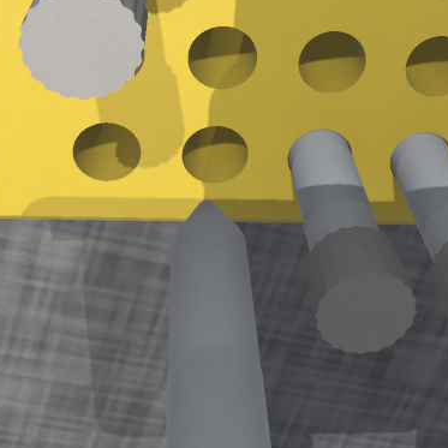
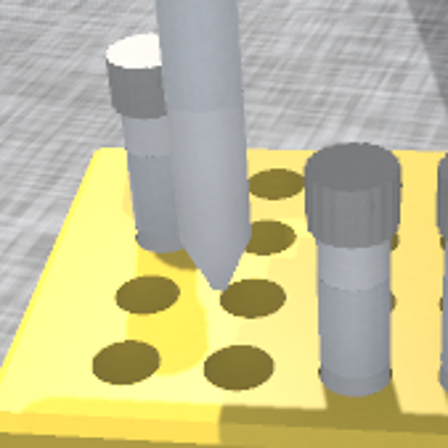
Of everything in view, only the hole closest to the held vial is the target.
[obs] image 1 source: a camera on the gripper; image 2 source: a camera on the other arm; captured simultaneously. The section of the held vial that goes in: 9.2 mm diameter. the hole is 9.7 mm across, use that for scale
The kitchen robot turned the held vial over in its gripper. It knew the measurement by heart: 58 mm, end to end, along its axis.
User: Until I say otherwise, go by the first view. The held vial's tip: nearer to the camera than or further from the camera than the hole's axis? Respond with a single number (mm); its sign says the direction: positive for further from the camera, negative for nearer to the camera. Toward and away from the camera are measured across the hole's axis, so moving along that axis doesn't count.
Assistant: -0.5
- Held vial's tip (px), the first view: (206, 207)
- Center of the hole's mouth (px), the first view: (215, 155)
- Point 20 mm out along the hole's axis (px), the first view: (221, 241)
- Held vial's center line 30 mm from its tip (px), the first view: (215, 394)
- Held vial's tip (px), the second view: (219, 286)
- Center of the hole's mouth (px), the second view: (238, 367)
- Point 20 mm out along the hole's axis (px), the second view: (228, 246)
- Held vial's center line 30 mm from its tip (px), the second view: (202, 81)
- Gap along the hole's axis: 13.4 mm
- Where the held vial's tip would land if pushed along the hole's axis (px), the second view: (226, 365)
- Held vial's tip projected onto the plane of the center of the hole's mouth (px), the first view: (203, 152)

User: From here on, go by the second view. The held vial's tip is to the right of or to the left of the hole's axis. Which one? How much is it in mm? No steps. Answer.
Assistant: Left, 1.6 mm

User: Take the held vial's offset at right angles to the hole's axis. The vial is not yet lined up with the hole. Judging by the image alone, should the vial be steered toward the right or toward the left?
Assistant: Toward the right

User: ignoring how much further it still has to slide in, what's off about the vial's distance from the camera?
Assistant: it's too far

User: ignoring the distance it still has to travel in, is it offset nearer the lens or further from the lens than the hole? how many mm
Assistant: further from the lens, 0.6 mm
